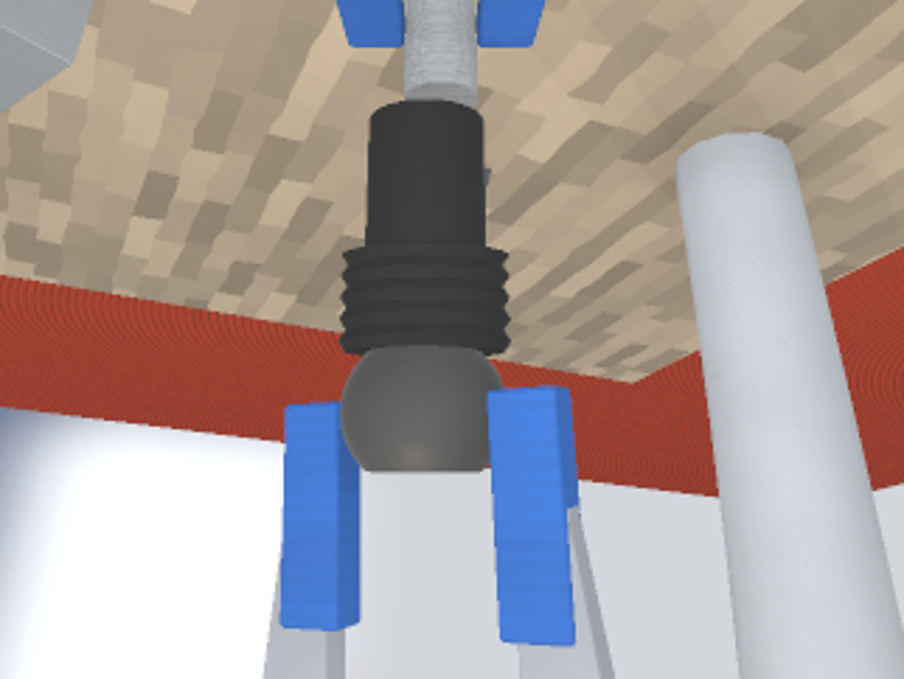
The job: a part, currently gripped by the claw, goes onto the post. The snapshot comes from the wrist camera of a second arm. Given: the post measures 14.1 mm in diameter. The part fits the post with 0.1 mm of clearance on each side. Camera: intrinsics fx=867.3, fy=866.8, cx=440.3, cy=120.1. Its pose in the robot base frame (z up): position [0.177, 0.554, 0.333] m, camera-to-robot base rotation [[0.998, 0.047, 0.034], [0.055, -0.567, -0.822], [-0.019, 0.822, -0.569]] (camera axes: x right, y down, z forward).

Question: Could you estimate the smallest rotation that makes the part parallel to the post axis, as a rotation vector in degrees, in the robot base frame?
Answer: [-3, 0, 0]
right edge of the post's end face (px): (477, 99)
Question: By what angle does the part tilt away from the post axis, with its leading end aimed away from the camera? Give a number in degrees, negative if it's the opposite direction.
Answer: -3
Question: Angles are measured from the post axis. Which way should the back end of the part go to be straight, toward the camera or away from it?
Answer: Toward the camera, by 3°.
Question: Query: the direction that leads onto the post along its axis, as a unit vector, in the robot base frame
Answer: [-0.03, 0.17, -0.99]
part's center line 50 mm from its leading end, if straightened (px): (424, 409)
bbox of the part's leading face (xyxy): [369, 98, 483, 140]
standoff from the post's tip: 7.0 mm
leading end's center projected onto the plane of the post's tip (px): (426, 86)
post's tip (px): (440, 99)
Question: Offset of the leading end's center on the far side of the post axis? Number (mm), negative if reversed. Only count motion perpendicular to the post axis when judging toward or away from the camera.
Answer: -5.3
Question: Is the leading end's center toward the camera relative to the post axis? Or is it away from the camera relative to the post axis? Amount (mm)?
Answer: toward, 5.3 mm
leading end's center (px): (426, 120)
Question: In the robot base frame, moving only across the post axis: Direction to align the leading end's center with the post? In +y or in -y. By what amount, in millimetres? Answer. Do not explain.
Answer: -y, 5.1 mm
